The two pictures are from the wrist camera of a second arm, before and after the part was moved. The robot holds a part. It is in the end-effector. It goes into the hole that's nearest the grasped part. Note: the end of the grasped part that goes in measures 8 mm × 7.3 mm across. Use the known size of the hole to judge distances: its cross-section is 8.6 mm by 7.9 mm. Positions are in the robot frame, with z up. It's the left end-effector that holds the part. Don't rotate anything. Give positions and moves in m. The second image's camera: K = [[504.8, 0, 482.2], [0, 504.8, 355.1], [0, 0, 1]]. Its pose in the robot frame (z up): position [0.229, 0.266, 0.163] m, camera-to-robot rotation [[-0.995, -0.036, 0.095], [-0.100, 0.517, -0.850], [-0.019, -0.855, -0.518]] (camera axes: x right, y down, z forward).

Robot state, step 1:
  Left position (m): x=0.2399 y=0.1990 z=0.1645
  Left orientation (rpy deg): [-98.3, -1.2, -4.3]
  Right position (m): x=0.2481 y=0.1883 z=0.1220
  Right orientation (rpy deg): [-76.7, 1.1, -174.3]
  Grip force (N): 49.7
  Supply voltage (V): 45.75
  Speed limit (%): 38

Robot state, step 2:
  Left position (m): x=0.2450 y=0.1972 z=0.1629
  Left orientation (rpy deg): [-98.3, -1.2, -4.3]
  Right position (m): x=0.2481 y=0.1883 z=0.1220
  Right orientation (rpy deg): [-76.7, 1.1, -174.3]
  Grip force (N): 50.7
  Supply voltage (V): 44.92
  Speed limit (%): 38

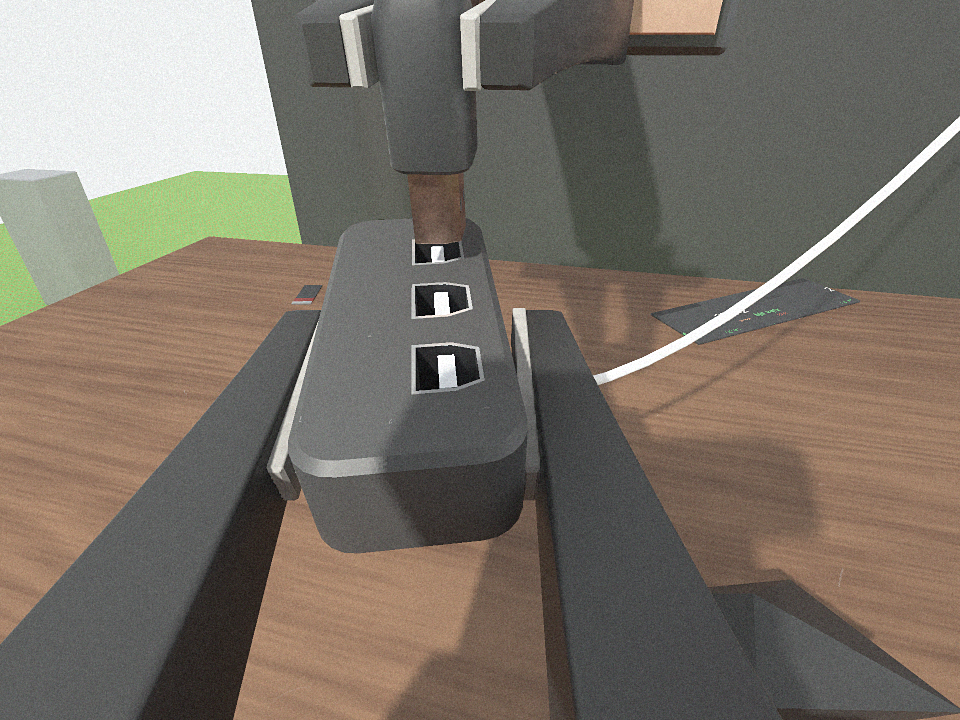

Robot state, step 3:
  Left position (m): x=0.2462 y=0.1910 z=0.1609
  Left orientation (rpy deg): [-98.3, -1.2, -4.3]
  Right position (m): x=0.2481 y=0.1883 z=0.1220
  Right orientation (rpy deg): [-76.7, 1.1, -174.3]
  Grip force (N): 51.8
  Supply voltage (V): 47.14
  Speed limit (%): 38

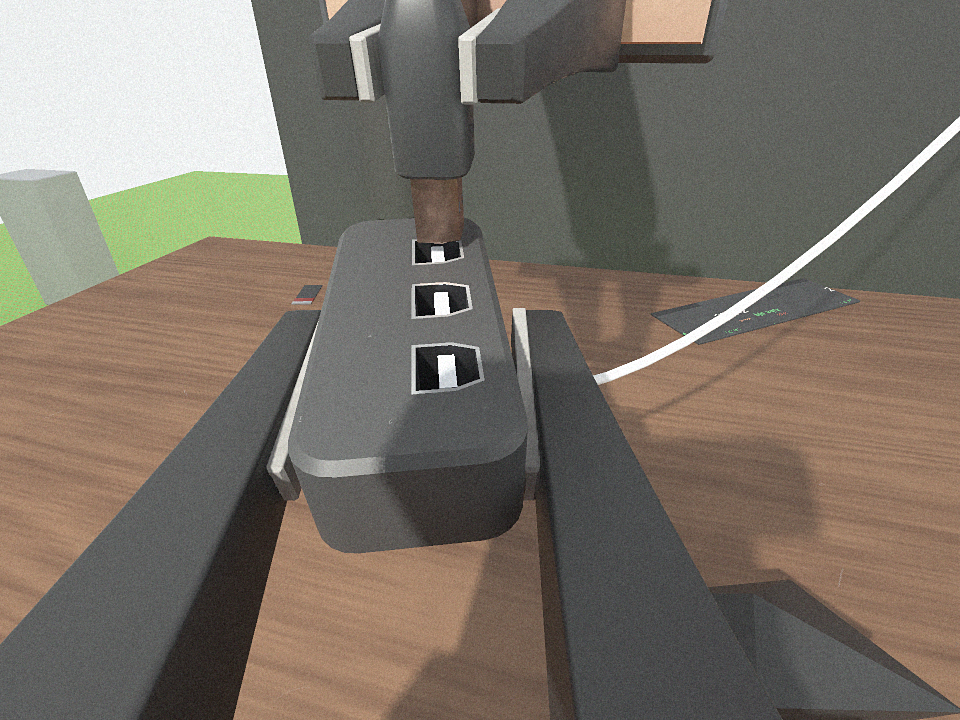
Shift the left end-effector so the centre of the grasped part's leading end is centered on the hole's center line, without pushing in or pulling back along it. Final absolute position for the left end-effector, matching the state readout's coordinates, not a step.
x=0.2467 y=0.1936 z=0.1606

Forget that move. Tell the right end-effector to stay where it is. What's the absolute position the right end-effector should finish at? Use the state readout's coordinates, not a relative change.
x=0.2481 y=0.1883 z=0.1220
